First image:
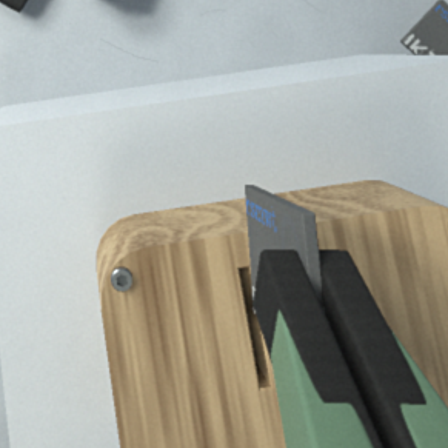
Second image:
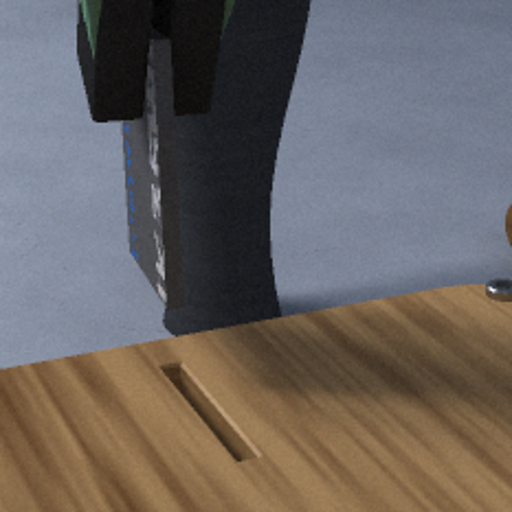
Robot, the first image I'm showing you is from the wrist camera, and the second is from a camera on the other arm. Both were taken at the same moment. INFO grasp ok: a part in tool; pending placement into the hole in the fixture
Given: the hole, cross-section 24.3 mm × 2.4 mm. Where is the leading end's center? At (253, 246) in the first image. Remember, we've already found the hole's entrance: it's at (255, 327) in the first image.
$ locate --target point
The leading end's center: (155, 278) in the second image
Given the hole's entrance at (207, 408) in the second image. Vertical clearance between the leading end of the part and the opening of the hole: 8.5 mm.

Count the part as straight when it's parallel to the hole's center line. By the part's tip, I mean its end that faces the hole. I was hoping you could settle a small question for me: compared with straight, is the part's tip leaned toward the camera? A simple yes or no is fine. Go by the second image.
Yes

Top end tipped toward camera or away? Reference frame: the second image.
away

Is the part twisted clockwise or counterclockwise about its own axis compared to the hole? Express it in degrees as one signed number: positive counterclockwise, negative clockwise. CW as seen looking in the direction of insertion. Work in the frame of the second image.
-8

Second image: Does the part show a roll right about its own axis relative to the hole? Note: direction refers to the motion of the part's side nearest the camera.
No

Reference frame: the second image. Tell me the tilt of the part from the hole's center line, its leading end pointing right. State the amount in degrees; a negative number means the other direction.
2

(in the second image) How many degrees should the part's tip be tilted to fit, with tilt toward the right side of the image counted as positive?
-2°

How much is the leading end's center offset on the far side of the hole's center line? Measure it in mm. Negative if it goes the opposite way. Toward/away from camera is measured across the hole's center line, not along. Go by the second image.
18.5

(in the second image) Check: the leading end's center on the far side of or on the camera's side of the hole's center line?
Far side
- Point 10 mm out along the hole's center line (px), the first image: (271, 351)
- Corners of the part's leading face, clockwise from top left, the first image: (244, 184), (254, 184), (263, 311), (253, 310)
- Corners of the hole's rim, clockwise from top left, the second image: (161, 366), (180, 363), (258, 455), (238, 459)
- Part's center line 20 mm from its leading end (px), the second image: (146, 123)
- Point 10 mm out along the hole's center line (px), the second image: (206, 330)
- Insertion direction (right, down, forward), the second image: [-0.02, 0.94, 0.34]
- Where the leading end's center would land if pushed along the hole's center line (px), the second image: (156, 340)
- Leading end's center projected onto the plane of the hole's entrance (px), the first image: (241, 233)

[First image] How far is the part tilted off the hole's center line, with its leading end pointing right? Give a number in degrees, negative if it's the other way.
1
